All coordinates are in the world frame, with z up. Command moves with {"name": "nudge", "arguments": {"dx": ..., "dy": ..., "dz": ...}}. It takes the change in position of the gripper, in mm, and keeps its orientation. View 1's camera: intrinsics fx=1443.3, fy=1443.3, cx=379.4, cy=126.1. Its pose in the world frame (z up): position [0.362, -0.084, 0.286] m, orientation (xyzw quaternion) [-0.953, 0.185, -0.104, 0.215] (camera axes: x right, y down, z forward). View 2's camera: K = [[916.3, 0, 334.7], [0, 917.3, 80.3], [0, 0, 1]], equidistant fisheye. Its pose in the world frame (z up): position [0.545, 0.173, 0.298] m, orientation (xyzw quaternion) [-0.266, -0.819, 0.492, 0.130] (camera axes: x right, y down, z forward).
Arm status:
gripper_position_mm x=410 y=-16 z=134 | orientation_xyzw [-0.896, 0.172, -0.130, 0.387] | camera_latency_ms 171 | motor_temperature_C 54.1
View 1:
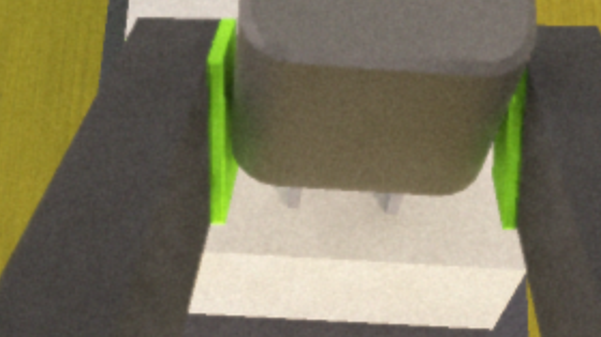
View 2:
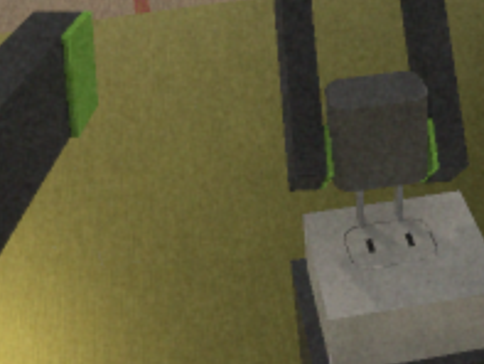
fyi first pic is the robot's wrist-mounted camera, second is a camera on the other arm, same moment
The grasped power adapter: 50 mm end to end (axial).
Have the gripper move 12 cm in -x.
{"name": "nudge", "arguments": {"dx": -120, "dy": 0, "dz": 0}}

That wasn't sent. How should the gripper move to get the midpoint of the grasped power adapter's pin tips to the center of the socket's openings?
{"name": "nudge", "arguments": {"dx": 4, "dy": 11, "dz": 0}}
